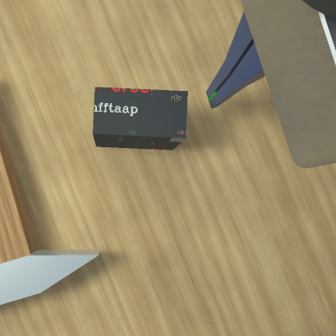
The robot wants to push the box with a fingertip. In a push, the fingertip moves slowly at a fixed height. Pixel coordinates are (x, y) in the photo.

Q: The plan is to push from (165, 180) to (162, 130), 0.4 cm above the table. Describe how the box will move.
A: It slides, and turns counterclockwise by about 30° (seen from above).
